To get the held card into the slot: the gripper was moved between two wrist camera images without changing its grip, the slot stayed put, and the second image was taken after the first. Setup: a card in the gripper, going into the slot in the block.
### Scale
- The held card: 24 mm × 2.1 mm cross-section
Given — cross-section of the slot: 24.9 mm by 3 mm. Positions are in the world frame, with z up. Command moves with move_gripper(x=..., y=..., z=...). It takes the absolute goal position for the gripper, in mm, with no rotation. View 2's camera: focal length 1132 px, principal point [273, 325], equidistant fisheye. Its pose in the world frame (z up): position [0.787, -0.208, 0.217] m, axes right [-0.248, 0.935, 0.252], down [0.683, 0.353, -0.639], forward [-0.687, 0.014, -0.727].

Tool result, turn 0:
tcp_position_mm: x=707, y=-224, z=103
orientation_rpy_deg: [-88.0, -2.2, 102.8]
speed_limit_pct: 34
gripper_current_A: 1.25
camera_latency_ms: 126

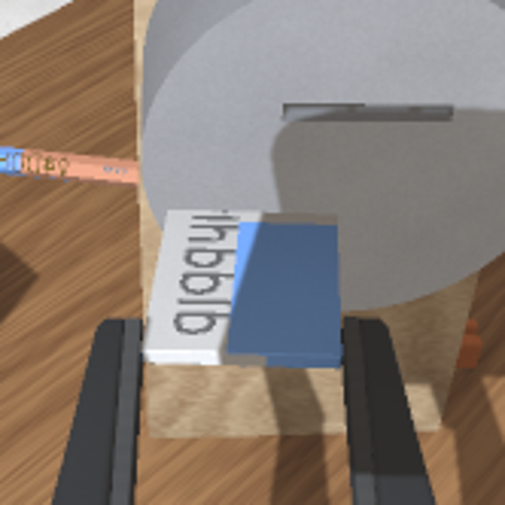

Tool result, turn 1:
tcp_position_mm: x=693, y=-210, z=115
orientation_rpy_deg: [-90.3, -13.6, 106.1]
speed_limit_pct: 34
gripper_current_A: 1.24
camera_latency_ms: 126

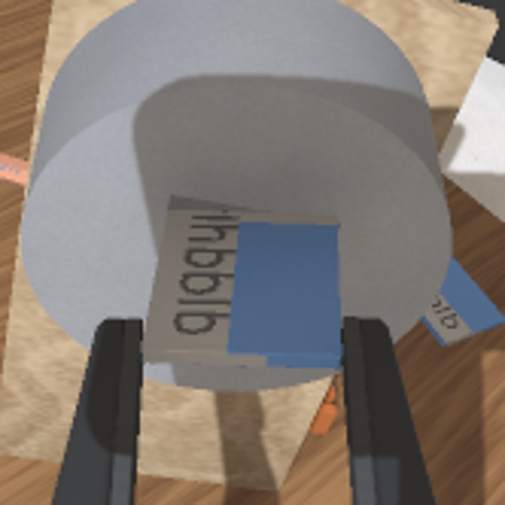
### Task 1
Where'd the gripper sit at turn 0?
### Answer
x=707, y=-224, z=103

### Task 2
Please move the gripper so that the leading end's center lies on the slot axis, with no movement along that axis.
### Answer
move_gripper(x=693, y=-210, z=114)

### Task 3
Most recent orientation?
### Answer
[-90.3, -13.6, 106.1]
